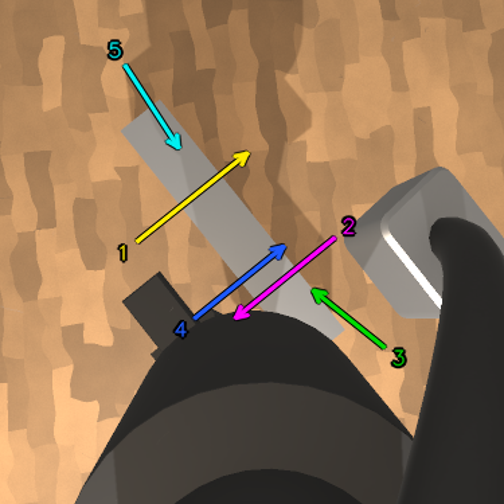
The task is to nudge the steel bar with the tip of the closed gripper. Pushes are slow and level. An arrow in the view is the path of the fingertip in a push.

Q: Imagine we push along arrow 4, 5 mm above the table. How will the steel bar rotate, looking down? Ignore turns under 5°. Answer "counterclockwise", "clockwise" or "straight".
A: counterclockwise
